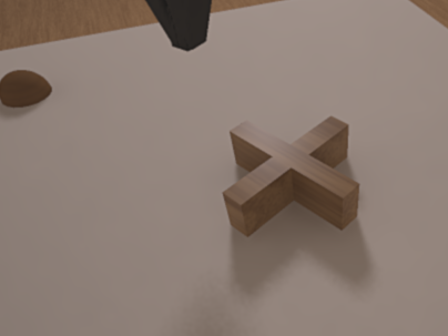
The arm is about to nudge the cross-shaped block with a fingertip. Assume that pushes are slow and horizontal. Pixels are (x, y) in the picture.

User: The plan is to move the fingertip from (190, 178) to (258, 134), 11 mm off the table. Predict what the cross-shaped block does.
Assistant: It slides, and turns clockwise by about 30° (seen from above).
